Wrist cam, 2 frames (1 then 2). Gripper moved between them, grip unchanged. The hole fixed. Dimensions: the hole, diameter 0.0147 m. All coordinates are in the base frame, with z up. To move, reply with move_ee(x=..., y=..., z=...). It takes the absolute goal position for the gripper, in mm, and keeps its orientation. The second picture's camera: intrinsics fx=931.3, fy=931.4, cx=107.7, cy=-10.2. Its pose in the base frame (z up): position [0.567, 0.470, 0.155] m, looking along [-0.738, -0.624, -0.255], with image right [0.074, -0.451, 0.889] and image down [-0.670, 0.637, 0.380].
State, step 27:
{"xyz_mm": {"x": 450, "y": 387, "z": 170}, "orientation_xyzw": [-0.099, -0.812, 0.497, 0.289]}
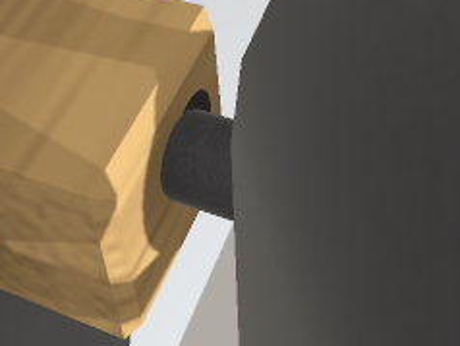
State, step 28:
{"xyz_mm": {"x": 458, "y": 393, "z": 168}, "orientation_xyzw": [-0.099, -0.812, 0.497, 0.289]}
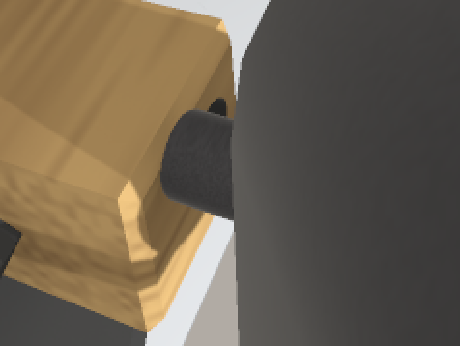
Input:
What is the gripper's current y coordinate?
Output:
393

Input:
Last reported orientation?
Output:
[-0.099, -0.812, 0.497, 0.289]

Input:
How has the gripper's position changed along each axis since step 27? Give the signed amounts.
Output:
{"x": 8, "y": 6, "z": -2}
